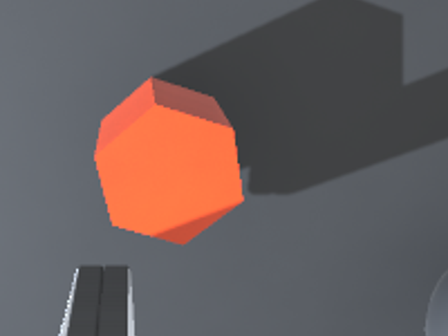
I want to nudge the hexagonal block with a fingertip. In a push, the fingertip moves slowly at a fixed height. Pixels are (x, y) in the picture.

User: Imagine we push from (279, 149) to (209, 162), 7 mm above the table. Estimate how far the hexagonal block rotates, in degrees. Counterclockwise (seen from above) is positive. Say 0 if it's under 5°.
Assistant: -14

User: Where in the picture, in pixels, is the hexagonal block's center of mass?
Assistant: (166, 157)
